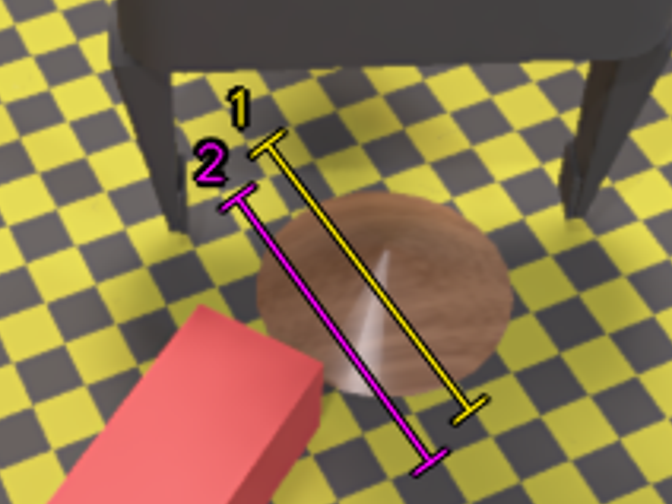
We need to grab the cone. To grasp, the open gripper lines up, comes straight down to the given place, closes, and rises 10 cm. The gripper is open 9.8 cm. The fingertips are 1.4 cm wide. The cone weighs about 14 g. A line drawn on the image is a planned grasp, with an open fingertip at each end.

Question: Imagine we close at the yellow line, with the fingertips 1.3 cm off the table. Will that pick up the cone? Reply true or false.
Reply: false
